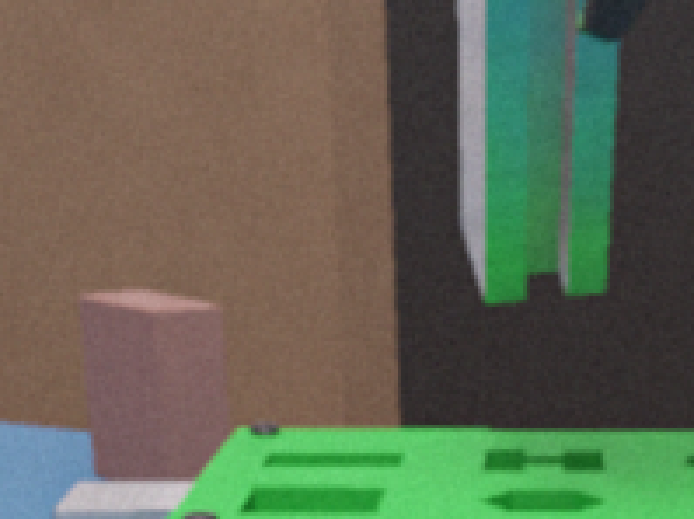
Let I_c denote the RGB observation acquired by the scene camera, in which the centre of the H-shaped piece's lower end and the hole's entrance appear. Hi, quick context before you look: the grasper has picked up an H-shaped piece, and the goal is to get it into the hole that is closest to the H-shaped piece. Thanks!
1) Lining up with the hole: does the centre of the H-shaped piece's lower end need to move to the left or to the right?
Right

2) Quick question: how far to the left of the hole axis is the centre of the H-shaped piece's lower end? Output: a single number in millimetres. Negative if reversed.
1.2

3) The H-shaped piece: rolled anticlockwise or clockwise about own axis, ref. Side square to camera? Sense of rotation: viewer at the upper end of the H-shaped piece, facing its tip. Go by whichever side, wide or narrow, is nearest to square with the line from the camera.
Anticlockwise

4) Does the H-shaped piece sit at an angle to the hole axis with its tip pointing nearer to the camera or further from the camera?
Further

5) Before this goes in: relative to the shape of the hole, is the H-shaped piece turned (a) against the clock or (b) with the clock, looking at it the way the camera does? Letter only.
a

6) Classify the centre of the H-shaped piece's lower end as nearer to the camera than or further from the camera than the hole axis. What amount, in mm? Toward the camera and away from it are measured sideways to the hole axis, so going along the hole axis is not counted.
Unclear from this view: probably between 5.0 mm nearer and 7.0 mm further. A closer look or another angle would help.

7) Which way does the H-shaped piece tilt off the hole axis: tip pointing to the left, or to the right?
Left

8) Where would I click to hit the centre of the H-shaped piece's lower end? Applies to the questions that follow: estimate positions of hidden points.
(533, 258)

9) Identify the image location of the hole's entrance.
(544, 461)

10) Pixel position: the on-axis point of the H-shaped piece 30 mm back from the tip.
(536, 66)

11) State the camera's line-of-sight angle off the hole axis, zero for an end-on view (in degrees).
79°

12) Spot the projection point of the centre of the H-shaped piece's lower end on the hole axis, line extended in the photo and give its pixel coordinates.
(542, 258)

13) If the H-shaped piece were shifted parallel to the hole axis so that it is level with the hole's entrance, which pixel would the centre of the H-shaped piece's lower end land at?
(535, 461)
